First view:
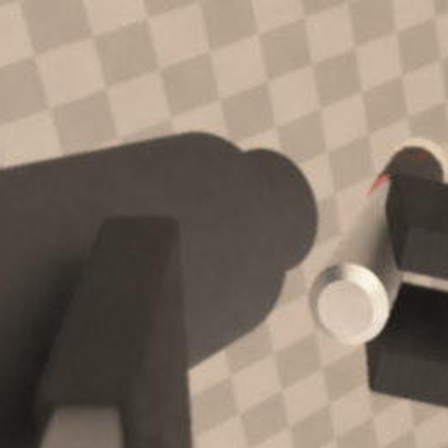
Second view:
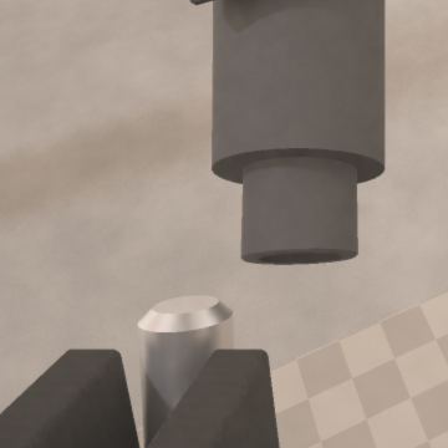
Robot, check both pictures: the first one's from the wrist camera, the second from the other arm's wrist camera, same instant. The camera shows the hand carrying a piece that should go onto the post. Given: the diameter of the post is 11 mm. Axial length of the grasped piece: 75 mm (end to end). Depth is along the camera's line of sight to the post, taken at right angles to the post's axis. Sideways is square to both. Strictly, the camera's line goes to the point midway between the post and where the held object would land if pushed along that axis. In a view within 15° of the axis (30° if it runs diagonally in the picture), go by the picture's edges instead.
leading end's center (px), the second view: (300, 258)
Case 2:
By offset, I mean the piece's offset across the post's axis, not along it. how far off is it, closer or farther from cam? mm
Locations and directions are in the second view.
farther, 8 mm
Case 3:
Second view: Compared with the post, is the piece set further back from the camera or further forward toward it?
Further back
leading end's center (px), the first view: (267, 209)
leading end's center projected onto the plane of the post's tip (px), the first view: (273, 204)
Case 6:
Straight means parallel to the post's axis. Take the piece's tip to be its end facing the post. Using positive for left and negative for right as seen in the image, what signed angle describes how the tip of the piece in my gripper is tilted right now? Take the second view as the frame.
3°
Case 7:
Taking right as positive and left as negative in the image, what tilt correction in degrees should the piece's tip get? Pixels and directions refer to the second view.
3°
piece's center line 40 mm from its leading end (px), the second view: (302, 8)
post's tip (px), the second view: (186, 304)
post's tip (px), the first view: (345, 308)
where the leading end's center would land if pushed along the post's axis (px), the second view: (301, 277)
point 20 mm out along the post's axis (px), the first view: (310, 376)
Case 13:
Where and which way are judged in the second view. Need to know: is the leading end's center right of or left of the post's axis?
right
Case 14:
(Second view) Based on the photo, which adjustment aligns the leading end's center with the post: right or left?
left
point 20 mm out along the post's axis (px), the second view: (179, 146)
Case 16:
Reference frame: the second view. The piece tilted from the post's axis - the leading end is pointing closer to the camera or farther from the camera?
closer
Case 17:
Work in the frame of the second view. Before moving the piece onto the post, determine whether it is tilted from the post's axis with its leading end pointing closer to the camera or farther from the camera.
closer
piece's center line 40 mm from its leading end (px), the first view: (19, 306)
